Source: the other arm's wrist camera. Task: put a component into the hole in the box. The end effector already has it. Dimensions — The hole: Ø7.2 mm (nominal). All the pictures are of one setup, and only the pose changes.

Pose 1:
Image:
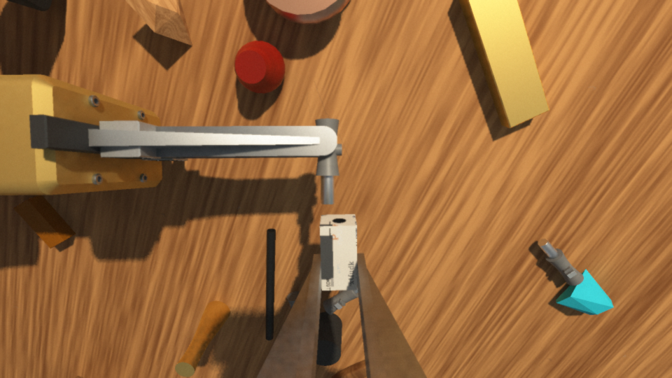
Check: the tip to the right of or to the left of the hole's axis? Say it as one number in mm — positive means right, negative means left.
-6
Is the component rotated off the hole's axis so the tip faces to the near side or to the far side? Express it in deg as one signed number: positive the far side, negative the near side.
-12
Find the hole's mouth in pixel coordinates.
[339, 220]

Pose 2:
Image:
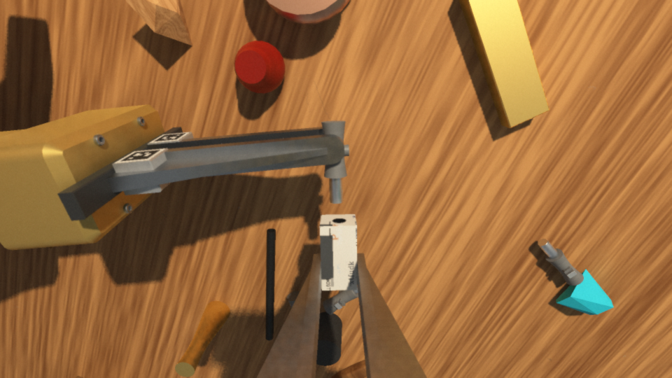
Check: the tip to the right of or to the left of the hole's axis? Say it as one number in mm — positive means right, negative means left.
-1
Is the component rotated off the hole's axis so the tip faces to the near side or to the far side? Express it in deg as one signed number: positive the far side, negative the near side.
1
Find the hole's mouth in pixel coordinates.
[339, 220]

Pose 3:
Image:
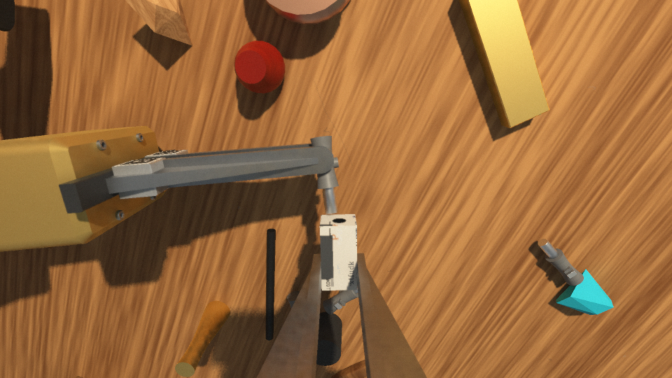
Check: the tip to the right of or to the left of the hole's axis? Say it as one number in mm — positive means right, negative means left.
-4
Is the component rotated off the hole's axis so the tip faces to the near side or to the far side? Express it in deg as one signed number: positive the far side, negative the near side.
-11
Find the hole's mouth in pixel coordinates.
[339, 220]

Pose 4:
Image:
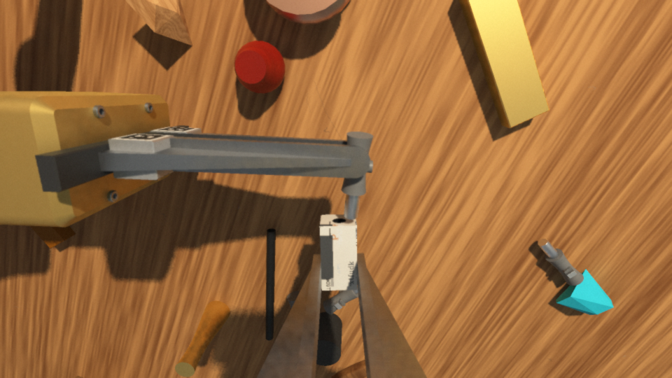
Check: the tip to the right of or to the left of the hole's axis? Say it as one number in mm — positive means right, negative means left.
6
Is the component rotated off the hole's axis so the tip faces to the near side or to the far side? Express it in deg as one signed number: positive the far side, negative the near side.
9
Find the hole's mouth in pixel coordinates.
[339, 220]

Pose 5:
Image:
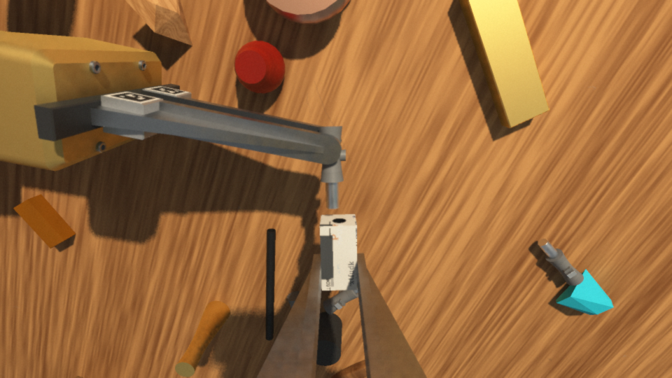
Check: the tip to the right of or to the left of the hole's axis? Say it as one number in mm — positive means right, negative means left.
-3
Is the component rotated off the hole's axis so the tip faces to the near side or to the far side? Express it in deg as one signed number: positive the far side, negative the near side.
-4
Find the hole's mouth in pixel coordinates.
[339, 220]

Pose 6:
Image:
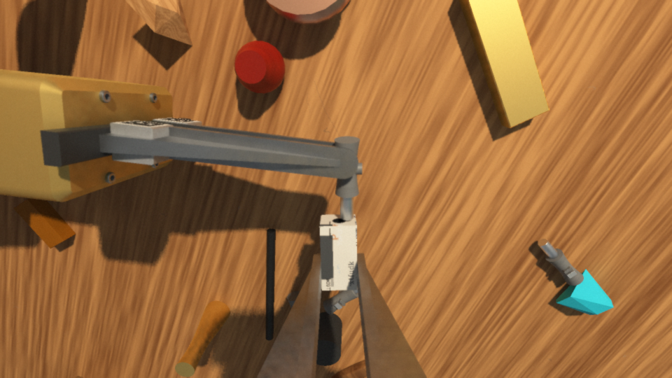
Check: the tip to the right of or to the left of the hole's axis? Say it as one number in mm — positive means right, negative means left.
4
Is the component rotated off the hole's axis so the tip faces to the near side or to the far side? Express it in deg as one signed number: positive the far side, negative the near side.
10
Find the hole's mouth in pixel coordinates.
[339, 220]

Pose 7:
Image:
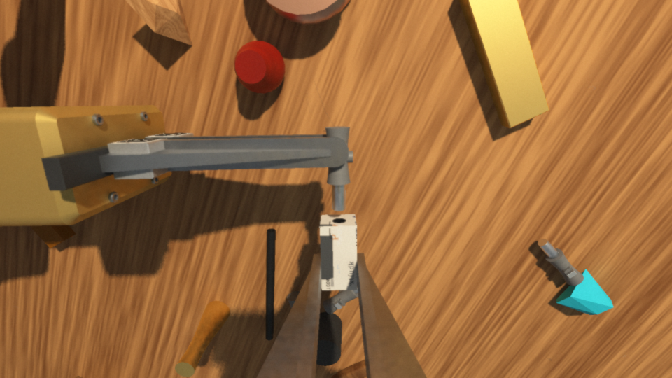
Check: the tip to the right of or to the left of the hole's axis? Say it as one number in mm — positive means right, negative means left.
0
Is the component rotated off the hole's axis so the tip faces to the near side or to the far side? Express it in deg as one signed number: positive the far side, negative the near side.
0
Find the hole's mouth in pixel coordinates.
[339, 220]

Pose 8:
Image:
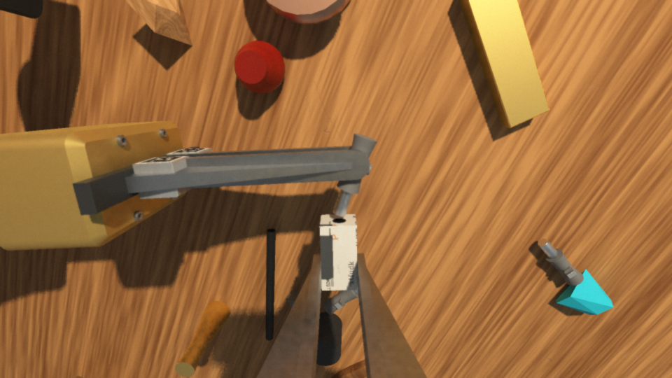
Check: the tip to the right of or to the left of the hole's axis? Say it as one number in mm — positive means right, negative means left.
0
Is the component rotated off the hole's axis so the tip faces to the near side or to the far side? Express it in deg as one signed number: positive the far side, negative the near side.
2
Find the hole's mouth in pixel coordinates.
[339, 220]
